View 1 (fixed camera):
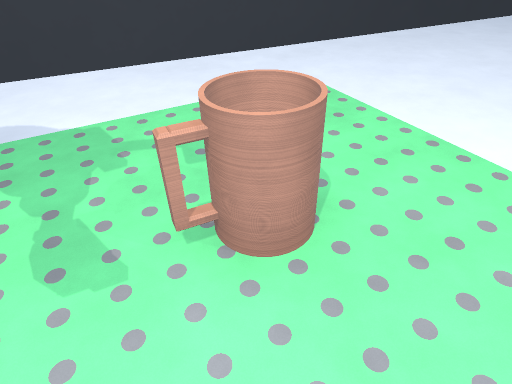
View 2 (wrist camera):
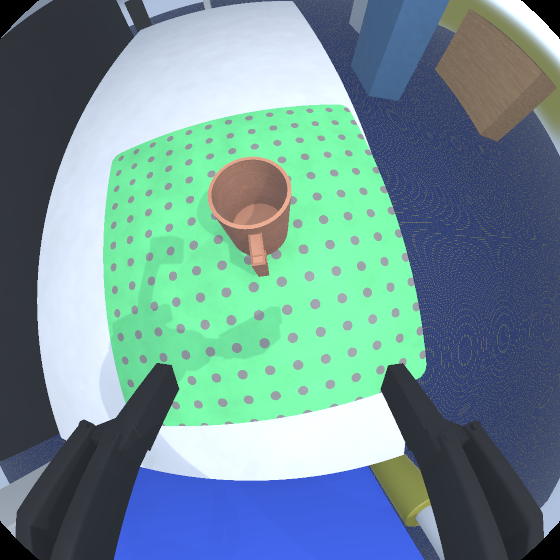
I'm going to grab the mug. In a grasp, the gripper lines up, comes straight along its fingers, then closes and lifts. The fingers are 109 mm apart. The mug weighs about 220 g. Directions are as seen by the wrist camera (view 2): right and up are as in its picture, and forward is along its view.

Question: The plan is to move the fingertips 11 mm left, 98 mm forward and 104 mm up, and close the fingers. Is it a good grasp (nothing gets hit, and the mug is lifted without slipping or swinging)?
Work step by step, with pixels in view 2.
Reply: Open fingertips: (209, 222) and (327, 221)
Their height above the table: 78 mm
Way in: clear.
The fingers overlap it by 25 mm from their tips.
Width at the pads: 62 mm
Once gripped, the pads press on it about 30° from head-on.
Weight: about 220 g
Center of mass: (255, 220)
The pads can hold that.
Answer: Yes.

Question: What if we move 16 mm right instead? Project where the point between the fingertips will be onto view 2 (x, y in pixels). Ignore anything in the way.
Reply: (312, 384)

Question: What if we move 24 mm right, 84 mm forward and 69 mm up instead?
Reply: (308, 258)

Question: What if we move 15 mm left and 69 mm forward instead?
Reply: (260, 345)

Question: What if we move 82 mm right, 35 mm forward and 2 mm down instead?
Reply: (397, 356)

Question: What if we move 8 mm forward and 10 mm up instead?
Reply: (279, 361)

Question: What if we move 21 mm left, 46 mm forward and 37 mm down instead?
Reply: (250, 401)

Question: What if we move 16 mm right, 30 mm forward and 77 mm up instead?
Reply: (307, 237)
